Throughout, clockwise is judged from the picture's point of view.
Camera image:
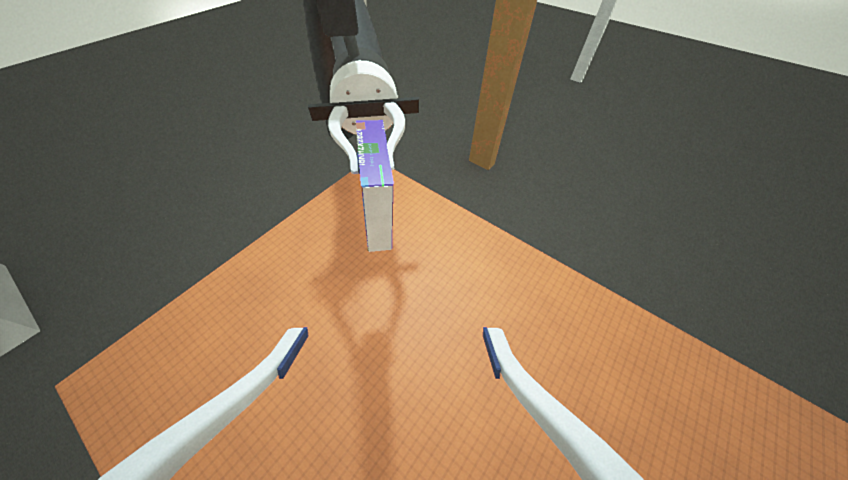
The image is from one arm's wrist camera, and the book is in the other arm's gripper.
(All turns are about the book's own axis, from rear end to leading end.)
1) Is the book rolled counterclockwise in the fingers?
no
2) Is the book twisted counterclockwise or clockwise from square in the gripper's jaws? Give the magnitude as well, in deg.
clockwise, 4°
